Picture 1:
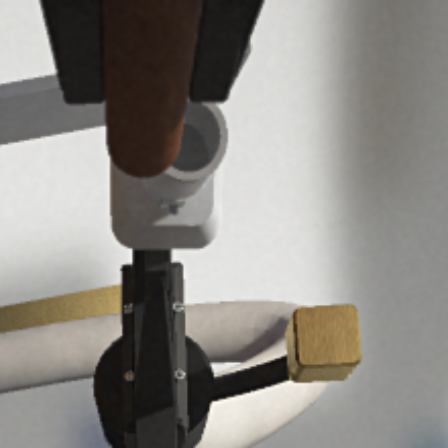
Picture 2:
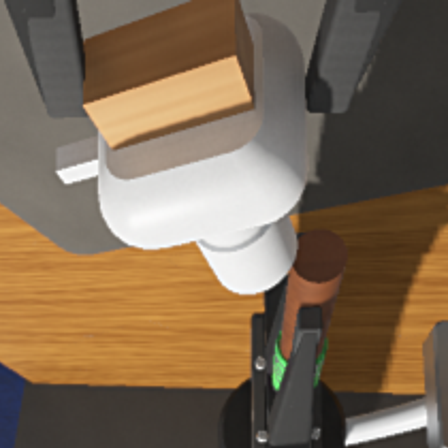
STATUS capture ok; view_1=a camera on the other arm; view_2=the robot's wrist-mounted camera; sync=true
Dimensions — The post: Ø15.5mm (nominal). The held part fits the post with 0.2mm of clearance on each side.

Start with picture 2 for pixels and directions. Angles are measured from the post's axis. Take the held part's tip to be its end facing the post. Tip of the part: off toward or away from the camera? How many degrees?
Toward, 2°

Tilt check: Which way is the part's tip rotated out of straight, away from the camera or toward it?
The tip is rotated 2° toward the camera.

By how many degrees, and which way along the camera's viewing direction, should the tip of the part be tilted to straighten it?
2° away from the camera

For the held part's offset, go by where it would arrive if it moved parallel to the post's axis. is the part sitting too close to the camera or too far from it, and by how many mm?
too close to the camera, 15 mm

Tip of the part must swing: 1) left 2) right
1

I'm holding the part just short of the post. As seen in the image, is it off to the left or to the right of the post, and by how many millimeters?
To the left, 16 mm
